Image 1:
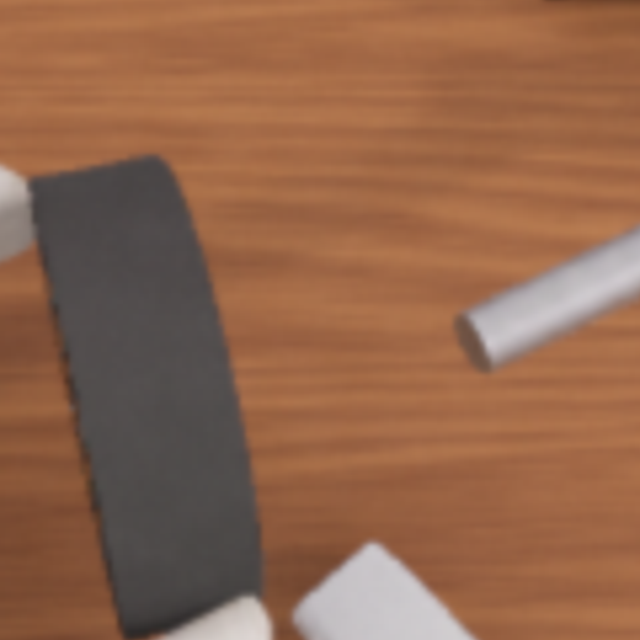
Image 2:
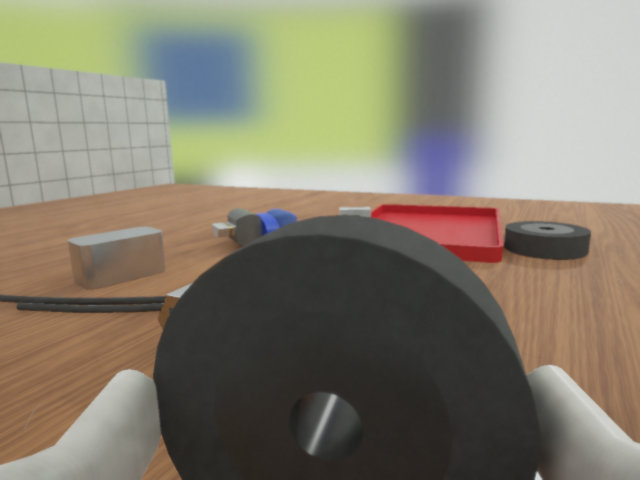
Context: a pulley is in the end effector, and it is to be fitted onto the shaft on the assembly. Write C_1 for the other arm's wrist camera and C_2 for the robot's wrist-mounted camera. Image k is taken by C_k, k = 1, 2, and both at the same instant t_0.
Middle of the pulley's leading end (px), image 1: [206, 381]
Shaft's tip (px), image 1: [472, 344]
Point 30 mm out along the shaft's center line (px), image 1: [254, 452]
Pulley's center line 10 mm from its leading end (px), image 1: [122, 399]
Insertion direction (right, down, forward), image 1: [0.88, -0.41, 0.24]
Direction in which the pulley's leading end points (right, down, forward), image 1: [0.97, -0.20, 0.14]
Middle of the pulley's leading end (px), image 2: [348, 371]
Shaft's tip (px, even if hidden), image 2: [381, 315]
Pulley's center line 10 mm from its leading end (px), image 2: [334, 403]
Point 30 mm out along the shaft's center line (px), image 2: [401, 382]
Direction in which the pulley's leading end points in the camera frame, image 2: [0.26, -0.22, 0.94]
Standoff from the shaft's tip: 31.4 mm
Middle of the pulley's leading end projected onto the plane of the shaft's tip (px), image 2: [342, 303]
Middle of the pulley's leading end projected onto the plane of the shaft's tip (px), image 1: [435, 271]

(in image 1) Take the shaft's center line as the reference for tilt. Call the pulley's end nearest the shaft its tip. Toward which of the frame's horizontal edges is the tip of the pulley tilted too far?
Toward the bottom edge

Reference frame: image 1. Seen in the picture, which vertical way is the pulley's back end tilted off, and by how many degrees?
Up, 13.4°

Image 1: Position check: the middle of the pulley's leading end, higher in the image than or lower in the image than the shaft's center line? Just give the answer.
Higher

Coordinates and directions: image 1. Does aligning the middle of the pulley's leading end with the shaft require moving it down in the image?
Yes

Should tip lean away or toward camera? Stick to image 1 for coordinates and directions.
away

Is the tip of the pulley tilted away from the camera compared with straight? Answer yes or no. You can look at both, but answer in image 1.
no

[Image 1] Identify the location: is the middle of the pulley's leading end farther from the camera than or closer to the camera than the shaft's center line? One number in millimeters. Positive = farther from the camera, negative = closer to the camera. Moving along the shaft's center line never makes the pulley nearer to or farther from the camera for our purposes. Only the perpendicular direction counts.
0.3

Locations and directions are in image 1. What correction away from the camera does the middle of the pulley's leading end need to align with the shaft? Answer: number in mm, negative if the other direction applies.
-0.3

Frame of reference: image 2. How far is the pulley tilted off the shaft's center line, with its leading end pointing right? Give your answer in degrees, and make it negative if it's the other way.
13.8

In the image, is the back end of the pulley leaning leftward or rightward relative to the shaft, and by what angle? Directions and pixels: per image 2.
Leftward, 13.8°

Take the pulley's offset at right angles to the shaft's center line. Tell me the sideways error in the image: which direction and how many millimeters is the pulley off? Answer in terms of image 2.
Left, 8.6 mm

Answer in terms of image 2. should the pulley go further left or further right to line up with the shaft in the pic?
further right

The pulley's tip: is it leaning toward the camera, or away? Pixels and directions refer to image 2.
away
